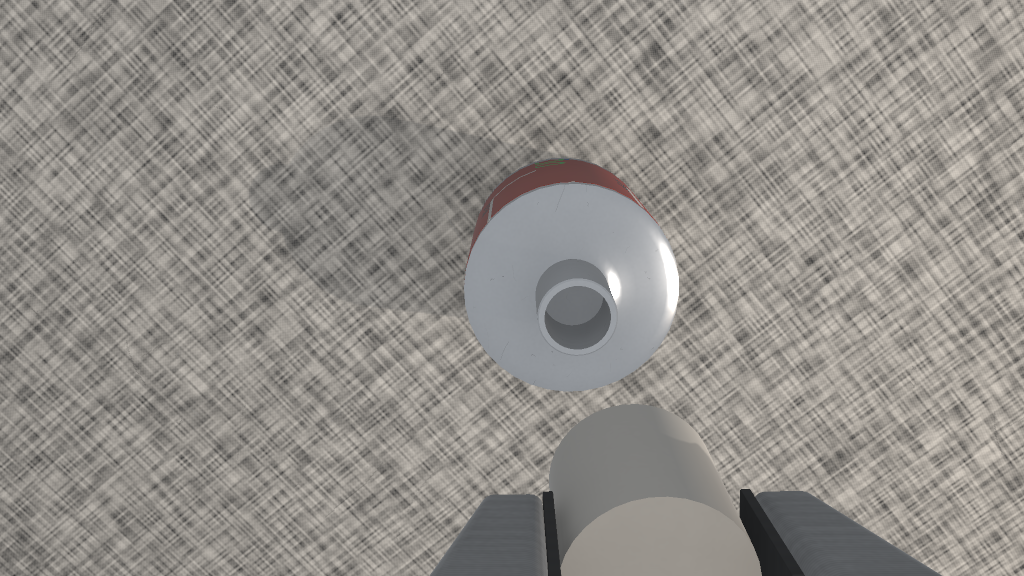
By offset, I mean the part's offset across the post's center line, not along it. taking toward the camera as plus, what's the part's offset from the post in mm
+1 mm

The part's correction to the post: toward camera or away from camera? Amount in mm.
Away from camera, 1 mm.

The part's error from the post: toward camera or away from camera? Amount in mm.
Toward camera, 1 mm.

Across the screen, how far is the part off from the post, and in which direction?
2 mm to the right

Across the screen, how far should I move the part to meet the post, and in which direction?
2 mm to the left

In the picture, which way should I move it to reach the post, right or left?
left
